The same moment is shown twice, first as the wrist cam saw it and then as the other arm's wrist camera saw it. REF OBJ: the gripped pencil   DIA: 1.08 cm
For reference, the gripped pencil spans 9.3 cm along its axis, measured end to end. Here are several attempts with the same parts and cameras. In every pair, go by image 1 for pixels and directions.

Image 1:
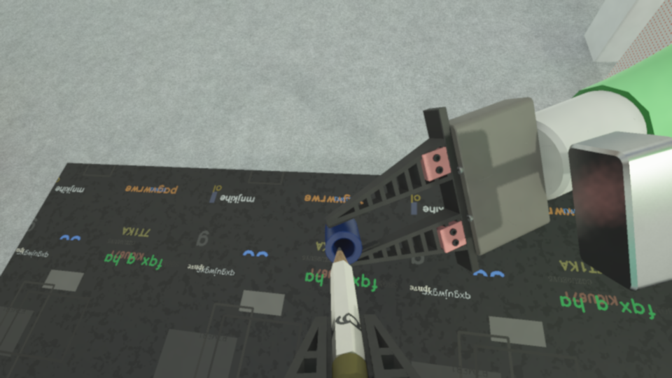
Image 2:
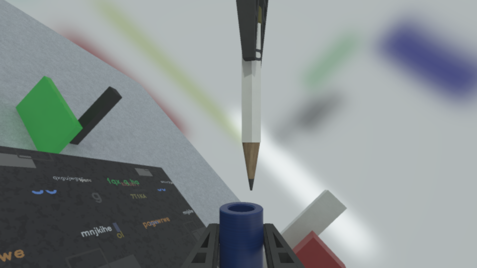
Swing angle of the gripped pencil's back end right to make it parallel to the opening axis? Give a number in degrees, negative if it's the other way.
0
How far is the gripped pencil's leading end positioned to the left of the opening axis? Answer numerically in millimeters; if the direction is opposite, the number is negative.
+2.4
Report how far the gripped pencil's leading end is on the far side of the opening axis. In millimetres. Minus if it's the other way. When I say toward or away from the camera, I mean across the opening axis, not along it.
-4.6
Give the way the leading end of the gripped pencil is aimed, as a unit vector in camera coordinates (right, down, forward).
[-0.01, -0.26, 0.96]

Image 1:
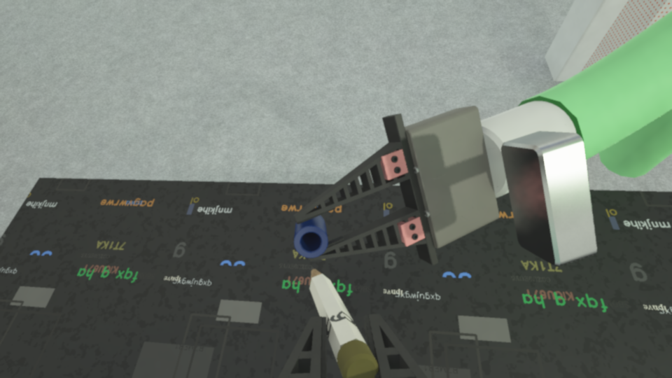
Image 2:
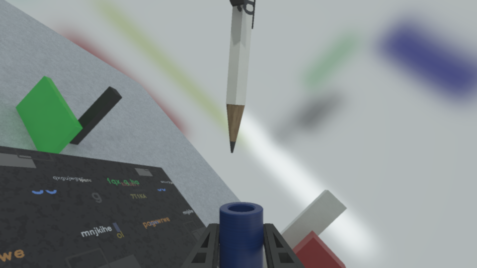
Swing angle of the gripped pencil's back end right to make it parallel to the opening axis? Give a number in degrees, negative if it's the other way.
-8
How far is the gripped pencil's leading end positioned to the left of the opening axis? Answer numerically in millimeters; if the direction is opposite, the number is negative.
-0.4
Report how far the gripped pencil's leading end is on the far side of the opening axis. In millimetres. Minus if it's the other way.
+4.8
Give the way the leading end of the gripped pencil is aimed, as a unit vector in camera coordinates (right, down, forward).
[-0.21, -0.09, 0.97]

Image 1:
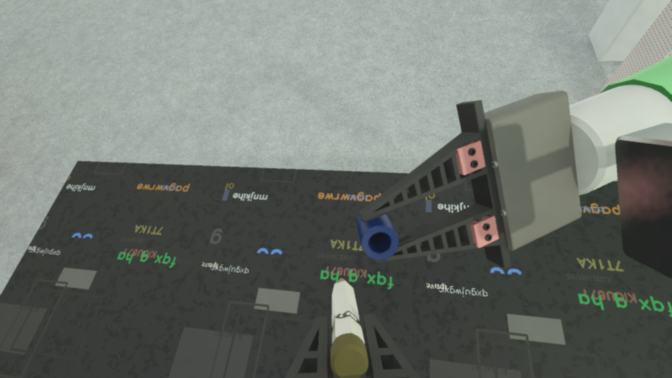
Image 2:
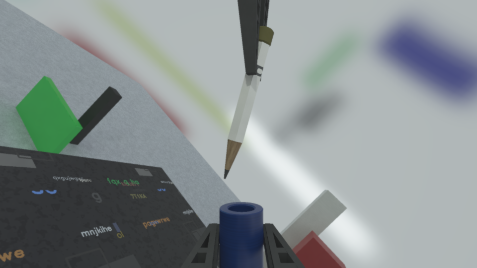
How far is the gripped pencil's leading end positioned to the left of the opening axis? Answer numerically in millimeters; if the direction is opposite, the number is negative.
+25.8
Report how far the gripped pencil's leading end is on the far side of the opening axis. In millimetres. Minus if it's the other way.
+11.7
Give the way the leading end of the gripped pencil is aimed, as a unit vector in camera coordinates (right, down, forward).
[0.01, 0.01, 1.00]

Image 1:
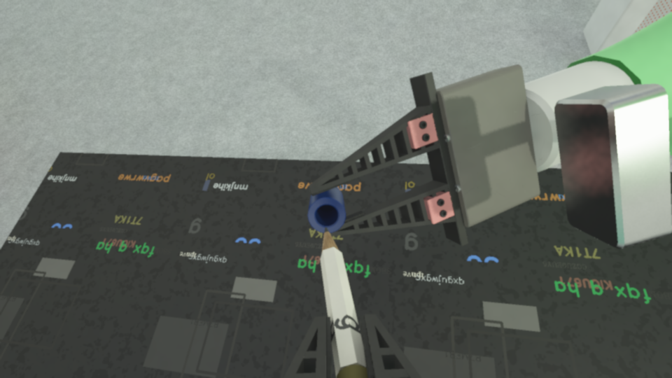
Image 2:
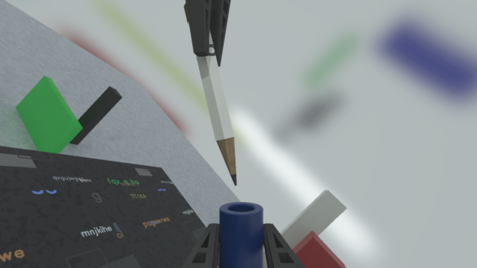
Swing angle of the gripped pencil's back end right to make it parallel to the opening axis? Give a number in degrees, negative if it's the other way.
-6
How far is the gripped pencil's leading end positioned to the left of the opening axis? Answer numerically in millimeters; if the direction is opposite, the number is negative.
+0.5
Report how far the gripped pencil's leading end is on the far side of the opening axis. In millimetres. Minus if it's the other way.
+3.0
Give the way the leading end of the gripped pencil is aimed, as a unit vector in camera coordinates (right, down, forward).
[-0.11, -0.45, 0.89]

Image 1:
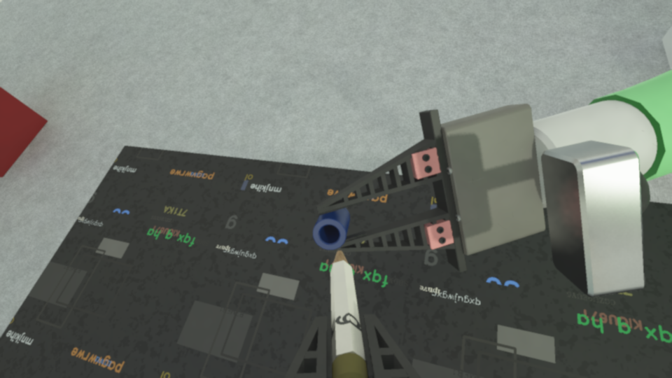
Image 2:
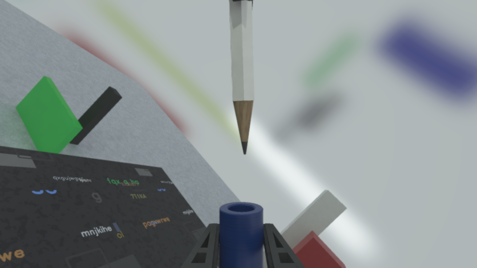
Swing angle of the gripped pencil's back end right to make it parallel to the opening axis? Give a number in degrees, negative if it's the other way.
-8
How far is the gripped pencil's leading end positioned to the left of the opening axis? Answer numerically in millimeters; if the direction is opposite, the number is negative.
-8.0
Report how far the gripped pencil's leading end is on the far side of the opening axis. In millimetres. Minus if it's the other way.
-6.2
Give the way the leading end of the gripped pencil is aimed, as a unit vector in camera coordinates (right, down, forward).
[-0.01, -0.26, 0.96]
